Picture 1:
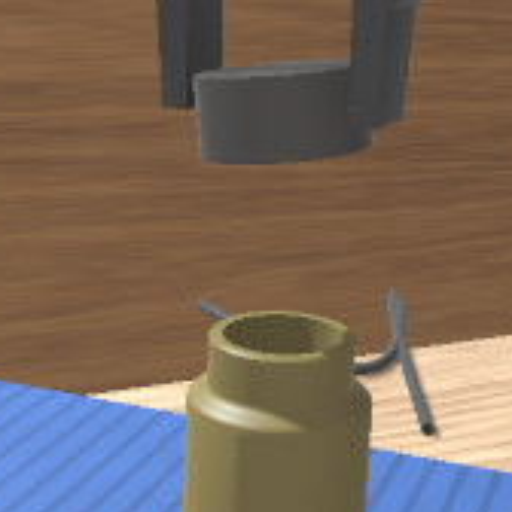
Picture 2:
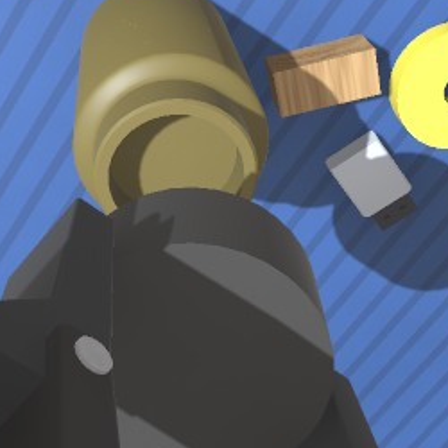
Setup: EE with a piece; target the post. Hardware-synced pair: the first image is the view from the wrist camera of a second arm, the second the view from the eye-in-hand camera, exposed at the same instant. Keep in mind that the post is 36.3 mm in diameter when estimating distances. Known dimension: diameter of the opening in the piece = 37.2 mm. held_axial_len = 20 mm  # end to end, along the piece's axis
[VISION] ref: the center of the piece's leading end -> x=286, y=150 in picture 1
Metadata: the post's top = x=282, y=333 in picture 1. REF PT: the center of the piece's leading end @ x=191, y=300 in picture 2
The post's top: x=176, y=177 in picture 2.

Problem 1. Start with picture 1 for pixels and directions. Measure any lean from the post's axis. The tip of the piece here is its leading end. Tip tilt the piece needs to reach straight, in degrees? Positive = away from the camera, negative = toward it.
+3°
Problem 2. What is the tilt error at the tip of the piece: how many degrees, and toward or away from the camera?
3° toward the camera
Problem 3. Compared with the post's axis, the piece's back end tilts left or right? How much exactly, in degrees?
left, 7 degrees
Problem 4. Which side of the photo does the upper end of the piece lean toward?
The left.
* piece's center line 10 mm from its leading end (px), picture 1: x=283, y=109
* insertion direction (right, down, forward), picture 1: [-0.05, 0.98, 0.19]
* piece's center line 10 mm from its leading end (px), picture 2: x=190, y=333
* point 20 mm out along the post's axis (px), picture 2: x=184, y=223
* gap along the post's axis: 46 mm
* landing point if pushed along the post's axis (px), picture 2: x=171, y=177
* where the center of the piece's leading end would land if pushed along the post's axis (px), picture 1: x=278, y=333
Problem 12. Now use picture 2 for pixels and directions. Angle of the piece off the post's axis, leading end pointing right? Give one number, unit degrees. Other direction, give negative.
5
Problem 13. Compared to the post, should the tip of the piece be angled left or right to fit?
Left.
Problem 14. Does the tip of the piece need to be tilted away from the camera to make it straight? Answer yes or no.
no
